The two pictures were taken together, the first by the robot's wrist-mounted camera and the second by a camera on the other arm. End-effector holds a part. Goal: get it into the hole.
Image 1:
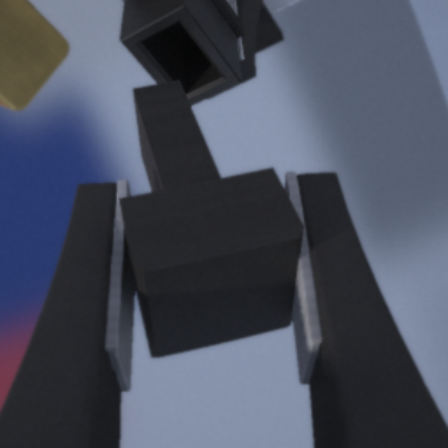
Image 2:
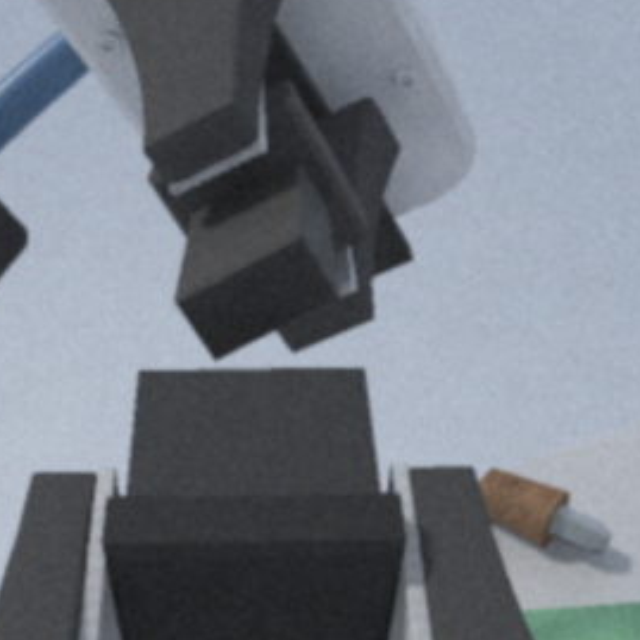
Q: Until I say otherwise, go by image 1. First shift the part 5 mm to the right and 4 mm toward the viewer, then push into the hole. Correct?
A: No. Swing the part's tail end 13 deg to the left and 7 deg away from the viewer, pivoting on its leading end. Turn it 30 deg anticlockwise, as seen from its tail end. Then make that move, and guide it straight in.
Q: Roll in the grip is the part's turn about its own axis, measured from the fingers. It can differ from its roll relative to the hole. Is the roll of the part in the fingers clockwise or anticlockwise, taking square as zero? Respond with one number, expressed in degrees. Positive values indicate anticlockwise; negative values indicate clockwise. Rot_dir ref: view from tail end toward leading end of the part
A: 0
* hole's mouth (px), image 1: (182, 62)
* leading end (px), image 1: (159, 118)
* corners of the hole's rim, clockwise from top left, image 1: (141, 44), (179, 24), (222, 79), (185, 97)
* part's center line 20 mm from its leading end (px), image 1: (182, 184)
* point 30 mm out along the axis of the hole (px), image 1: (184, 166)
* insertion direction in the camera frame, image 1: [0.01, -0.72, 0.70]
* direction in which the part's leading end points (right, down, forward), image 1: [-0.21, -0.62, 0.76]
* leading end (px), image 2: (256, 300)
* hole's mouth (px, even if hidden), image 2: (252, 419)
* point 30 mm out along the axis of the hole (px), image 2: (249, 257)
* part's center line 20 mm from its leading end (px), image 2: (258, 238)
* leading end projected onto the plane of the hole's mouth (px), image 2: (258, 378)
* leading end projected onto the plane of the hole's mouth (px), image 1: (160, 77)
